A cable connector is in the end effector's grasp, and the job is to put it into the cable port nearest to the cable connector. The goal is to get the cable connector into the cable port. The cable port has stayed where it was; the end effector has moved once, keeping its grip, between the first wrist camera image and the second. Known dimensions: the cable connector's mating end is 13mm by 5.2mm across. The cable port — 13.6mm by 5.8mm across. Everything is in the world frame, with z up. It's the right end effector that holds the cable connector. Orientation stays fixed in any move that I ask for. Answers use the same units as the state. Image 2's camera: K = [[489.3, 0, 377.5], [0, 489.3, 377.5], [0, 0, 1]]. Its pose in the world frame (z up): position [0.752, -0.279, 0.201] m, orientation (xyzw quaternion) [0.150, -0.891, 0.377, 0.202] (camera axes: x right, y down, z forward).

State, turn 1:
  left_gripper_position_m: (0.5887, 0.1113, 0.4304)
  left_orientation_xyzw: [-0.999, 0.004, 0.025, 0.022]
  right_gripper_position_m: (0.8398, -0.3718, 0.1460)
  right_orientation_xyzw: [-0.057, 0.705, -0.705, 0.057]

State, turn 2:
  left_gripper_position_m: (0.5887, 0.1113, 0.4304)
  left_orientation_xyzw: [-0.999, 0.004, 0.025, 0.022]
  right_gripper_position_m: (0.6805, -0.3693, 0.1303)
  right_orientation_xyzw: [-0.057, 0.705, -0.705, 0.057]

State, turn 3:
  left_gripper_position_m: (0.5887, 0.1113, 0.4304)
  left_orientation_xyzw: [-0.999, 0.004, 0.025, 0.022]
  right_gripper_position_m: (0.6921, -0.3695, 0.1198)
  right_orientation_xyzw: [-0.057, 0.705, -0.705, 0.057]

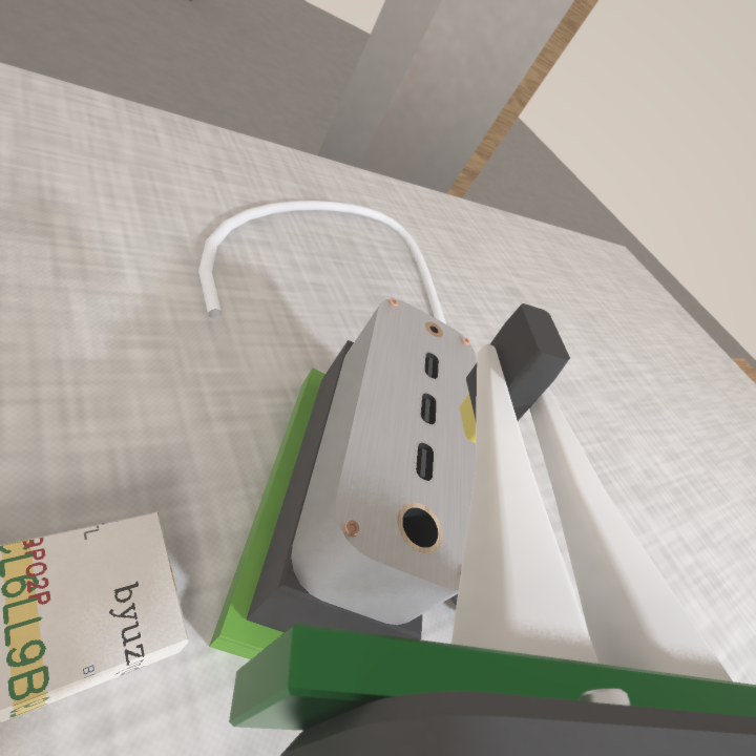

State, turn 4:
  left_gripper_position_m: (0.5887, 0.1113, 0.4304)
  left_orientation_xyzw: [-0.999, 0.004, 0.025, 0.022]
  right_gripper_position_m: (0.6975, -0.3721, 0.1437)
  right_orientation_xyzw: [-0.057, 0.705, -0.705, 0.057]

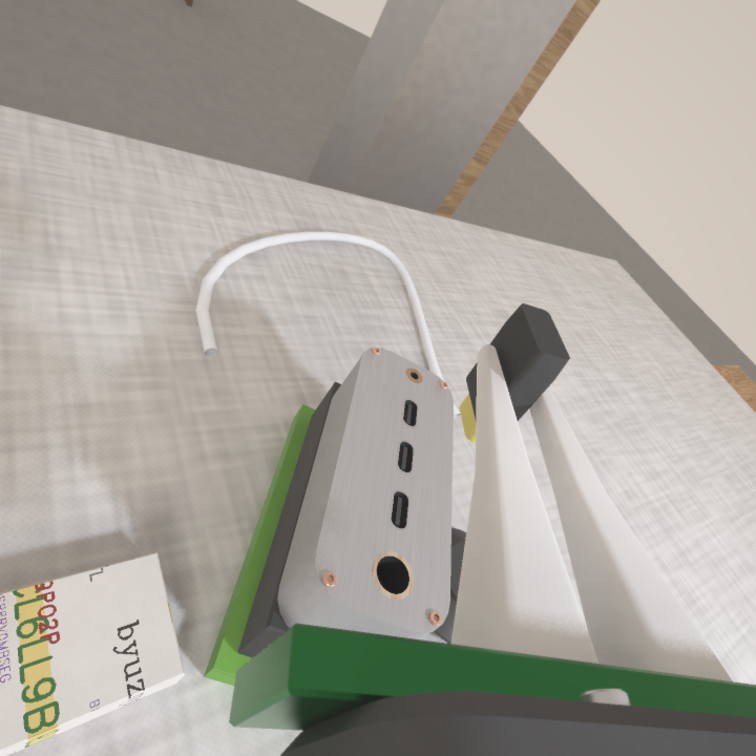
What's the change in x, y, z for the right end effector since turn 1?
(-0.1423, -0.0003, -0.0023)
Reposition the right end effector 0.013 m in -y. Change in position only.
(0.0000, -0.0130, 0.0000)
